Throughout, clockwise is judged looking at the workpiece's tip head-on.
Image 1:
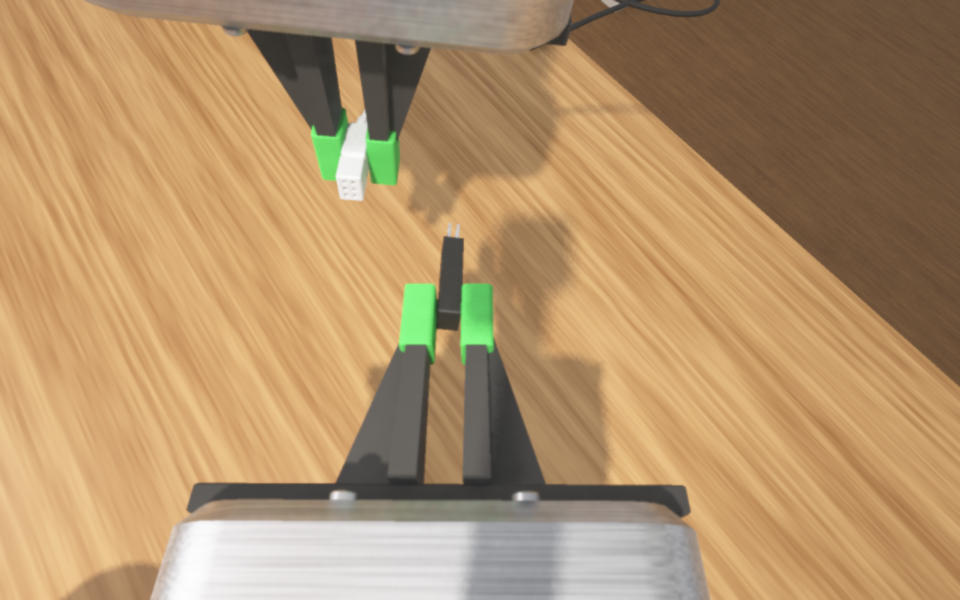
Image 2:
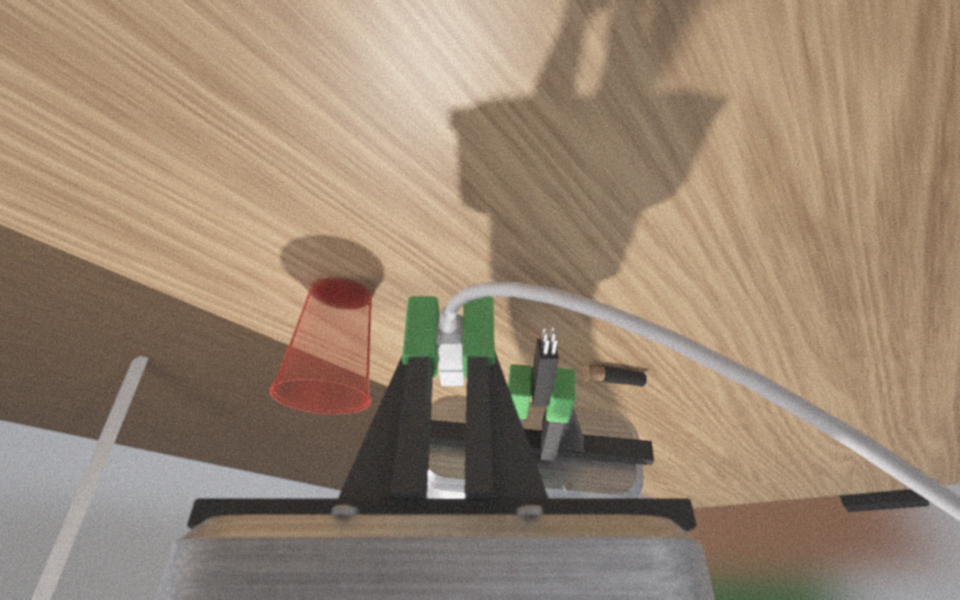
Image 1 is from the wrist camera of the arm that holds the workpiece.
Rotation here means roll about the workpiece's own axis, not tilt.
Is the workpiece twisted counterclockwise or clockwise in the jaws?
counterclockwise
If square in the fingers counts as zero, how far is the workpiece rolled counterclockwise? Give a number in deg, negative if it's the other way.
9
